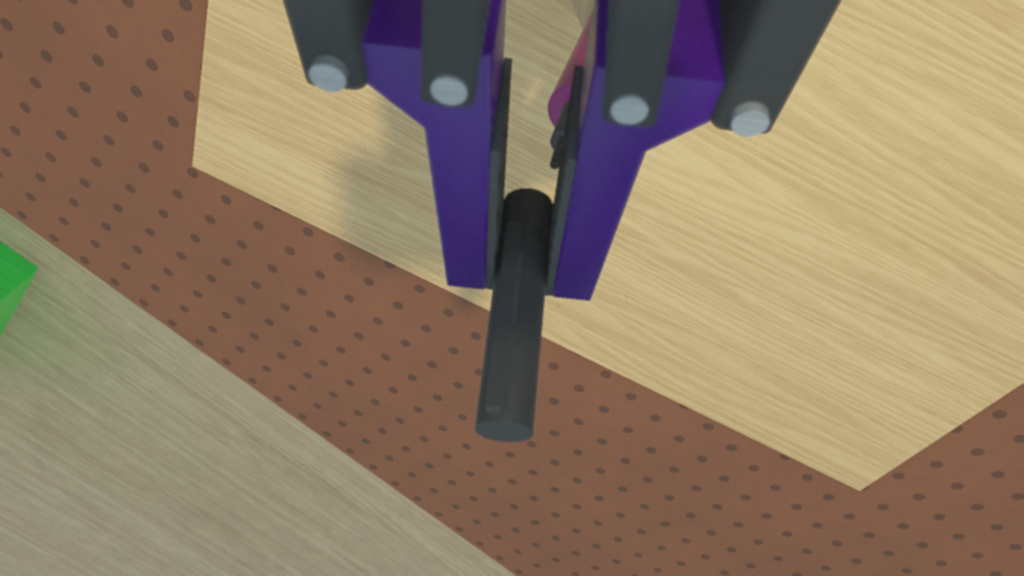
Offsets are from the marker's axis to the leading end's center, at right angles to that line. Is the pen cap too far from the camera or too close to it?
Too far from the camera, by 3.3 mm.
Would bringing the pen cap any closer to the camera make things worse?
No
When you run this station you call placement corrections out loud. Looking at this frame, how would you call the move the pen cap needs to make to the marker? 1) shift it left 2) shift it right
2
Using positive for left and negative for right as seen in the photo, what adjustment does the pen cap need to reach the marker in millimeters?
-1.8 mm
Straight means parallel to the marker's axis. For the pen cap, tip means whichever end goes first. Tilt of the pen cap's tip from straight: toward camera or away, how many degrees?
Toward, 14.7°
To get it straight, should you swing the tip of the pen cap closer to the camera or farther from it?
farther
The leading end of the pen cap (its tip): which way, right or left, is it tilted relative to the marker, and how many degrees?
Left, 13.5°
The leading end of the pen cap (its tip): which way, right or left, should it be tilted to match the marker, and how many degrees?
Right, 13.5°
